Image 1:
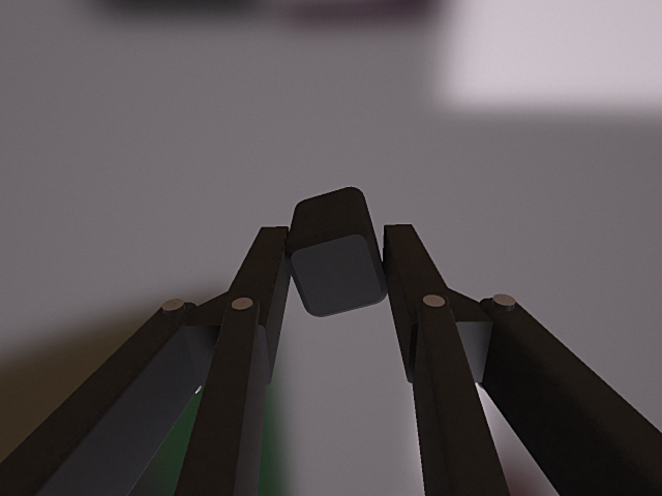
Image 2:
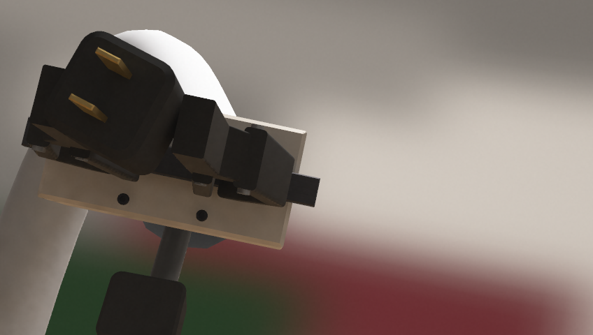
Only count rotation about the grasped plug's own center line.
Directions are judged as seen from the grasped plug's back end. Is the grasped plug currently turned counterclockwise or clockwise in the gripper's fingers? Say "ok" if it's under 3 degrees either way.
Counterclockwise
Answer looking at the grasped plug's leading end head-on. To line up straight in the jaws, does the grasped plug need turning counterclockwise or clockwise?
Counterclockwise
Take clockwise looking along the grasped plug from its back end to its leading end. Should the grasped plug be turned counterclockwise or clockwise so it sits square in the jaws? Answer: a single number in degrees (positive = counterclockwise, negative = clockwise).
-16
